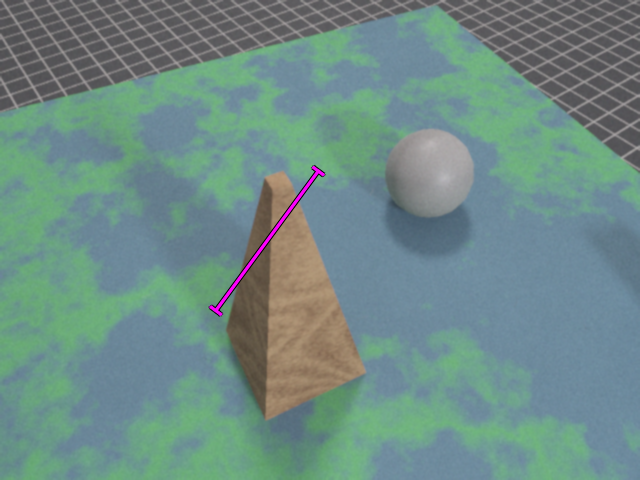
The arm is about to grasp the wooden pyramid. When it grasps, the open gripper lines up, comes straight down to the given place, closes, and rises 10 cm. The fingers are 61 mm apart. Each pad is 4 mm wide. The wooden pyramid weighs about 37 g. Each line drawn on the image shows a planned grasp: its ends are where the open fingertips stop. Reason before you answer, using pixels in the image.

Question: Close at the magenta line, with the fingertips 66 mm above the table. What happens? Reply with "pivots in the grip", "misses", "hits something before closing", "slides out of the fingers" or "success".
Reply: Open fingertips: (215, 310) and (318, 171)
Way in: clear.
The fingers overlap it by 26 mm from their tips.
They meet a corner or a slope.
That's too steep for friction to hold.
Answer: slides out of the fingers
